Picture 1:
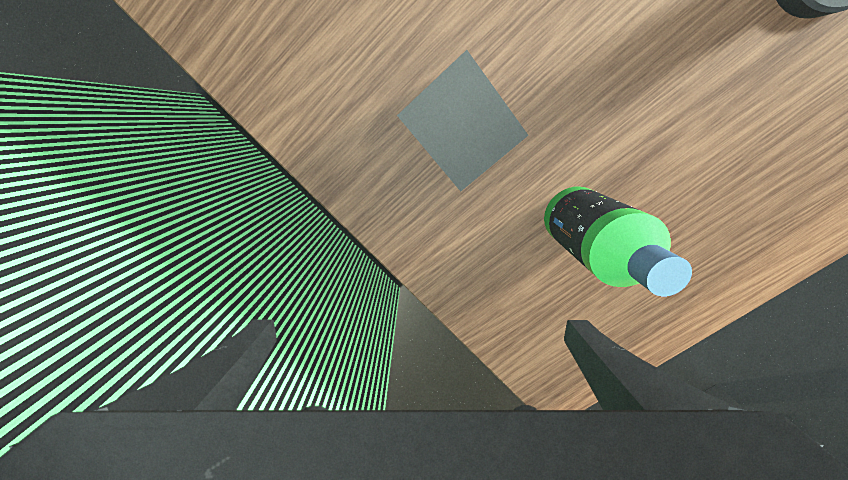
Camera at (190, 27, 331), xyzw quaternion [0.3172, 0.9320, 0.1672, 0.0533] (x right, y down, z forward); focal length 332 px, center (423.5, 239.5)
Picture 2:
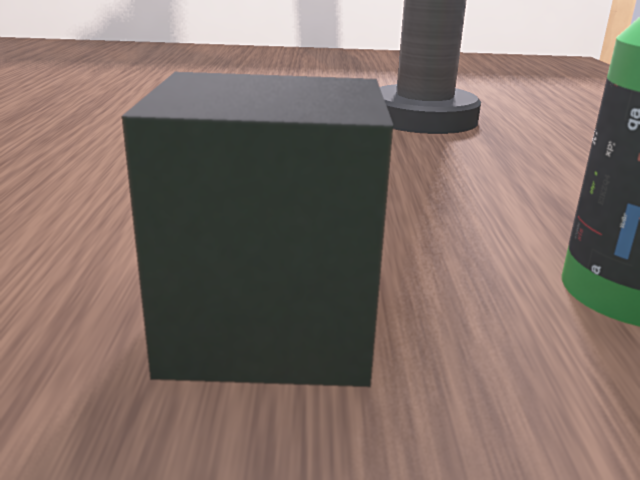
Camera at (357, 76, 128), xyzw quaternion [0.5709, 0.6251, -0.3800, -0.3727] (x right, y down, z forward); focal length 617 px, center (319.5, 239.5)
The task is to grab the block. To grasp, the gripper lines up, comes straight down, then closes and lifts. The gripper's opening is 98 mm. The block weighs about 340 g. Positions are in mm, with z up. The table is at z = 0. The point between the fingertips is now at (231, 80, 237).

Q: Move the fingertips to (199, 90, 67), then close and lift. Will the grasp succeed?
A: No.

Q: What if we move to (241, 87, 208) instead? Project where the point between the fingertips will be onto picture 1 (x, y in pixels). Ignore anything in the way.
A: (412, 313)

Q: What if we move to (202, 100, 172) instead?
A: (490, 252)

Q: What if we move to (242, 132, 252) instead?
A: (488, 472)

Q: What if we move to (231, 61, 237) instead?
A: (385, 291)
